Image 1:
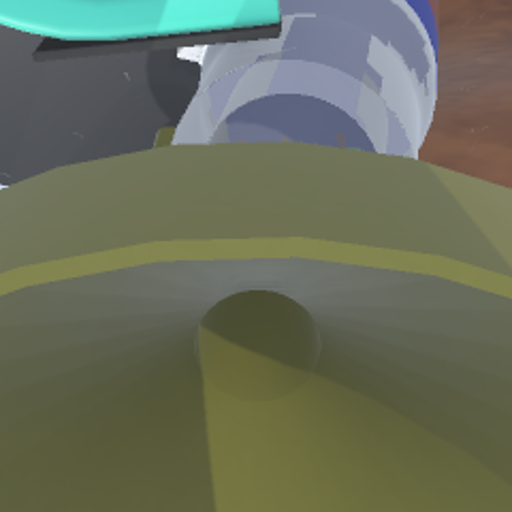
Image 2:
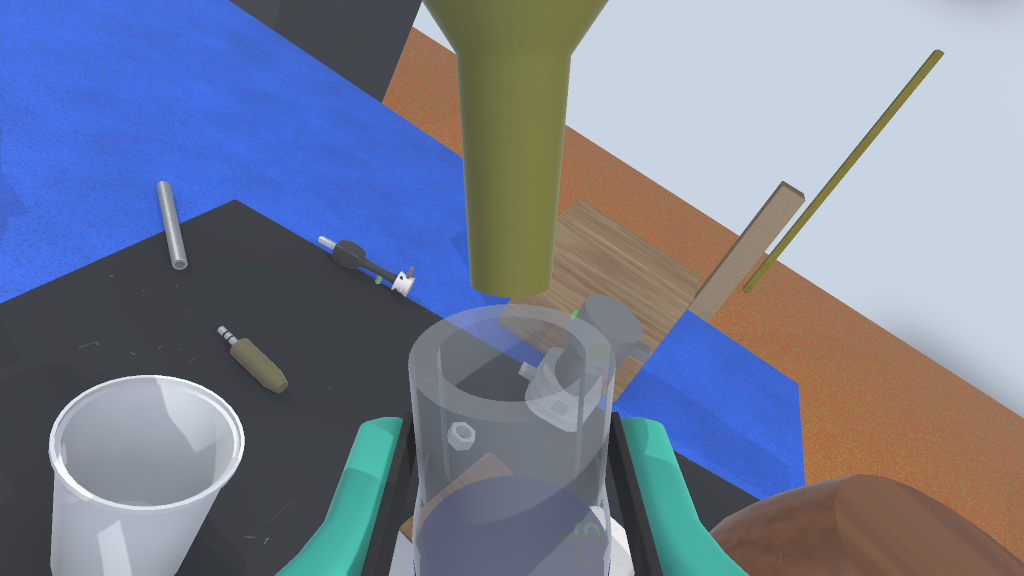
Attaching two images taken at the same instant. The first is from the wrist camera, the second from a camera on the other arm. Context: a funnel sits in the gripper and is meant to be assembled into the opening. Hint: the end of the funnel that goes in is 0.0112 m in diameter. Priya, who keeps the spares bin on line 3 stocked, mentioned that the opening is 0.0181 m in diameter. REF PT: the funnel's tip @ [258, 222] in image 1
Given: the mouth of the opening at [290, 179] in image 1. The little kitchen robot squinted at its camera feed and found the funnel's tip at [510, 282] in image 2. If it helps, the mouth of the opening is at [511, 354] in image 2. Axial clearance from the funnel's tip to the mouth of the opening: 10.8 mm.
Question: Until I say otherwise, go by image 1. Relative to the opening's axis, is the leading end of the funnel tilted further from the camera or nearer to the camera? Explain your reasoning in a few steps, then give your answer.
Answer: If it were straight, the funnel would be seen about 25° from end-on
It's seen about 23° from end-on
Its tail end leans 25 - 23 = 2° nearer to the camera, so its leading end points further from the camera
Final answer: further

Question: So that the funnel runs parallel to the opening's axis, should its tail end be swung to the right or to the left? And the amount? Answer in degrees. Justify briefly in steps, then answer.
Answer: Leading end at [258, 222]
30 mm back along its center line: [257, 390]
If it were straight, that would be at [203, 389]
The difference has a component of 51.3 px to the right
At about 14.03 px/mm, that's 51.3 / 14.03 = 3.7 mm
Its tail end leans asin(3.7 / 30) = 7° that way, so its leading end points to the left
Final answer: left, 7°

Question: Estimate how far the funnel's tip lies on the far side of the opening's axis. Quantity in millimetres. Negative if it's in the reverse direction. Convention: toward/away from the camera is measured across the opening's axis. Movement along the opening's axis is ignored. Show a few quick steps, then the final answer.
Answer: Image 1: leading end at [258, 222], opening at [290, 179]
Image 2: leading end at [510, 282], opening at [511, 354]
Let g be the gap along the axis, d the offset away from image 1's camera, and s the offset to the right in image 1
s ≈ -1.8 mm
In image 1 it looks 4.6 mm out along the axis: 0.38 g + 0.92 d + 0.02 s = 4.6
In image 2 it looks 7.9 mm out along the axis: 0.83 g - 0.21 d + 0.52 s = 7.9
Solving: g = 10.8 mm, d = 0.6 mm
Final answer: +0.6
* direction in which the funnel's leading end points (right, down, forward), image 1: [-0.01, -0.37, 0.93]
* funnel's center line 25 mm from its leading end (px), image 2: [513, 39]
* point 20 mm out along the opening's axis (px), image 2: [511, 198]
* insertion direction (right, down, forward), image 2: [0.00, 0.88, 0.47]
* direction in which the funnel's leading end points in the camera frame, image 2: [-0.01, 0.94, 0.35]
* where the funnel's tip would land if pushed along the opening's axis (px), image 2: [510, 363]
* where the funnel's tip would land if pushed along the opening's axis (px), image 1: [272, 179]

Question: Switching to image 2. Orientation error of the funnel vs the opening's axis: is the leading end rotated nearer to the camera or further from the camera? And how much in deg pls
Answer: nearer, 7°

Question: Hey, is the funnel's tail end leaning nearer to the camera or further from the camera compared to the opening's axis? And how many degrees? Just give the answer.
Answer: further, 7°
